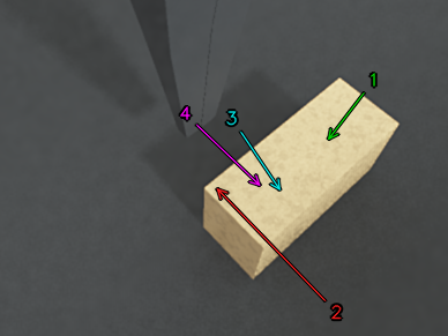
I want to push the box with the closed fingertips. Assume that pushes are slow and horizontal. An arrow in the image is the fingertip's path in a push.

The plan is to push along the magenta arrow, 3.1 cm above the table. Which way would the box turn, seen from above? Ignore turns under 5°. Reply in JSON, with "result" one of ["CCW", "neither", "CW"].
{"result": "CCW"}
